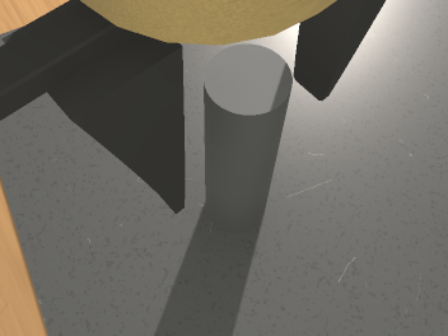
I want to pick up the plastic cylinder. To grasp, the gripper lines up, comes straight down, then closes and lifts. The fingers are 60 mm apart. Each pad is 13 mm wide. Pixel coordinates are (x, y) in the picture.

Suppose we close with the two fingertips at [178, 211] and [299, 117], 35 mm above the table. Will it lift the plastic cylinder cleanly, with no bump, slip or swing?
Yes
